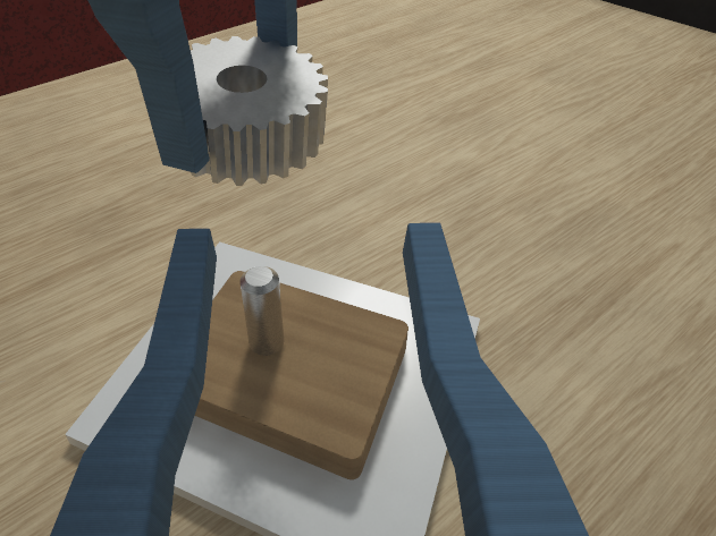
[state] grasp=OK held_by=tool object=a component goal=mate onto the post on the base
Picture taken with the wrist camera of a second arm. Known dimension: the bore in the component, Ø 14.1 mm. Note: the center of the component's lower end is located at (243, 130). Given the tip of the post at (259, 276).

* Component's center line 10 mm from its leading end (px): (242, 103)
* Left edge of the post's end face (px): (245, 277)
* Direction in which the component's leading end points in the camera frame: [-0.05, 0.73, 0.68]
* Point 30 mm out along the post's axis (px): (251, 207)
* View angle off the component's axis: 53°
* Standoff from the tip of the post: 50.4 mm
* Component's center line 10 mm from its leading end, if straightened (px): (240, 101)
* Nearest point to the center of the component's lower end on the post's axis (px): (244, 152)
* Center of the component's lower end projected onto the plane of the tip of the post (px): (257, 252)
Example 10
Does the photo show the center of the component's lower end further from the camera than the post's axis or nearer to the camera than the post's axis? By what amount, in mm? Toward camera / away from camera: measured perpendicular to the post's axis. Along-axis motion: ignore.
11.7 mm further
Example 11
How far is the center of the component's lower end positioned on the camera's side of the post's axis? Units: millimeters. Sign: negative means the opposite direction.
-11.7
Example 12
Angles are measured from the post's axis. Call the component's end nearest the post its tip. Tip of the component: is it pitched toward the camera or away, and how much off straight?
Away, 6°
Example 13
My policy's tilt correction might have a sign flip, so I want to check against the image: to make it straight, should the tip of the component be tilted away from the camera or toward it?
The tip should be tilted toward the camera.
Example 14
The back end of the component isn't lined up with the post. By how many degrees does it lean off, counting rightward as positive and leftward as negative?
+3°
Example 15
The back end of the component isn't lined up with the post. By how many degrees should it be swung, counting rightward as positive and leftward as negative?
-3°
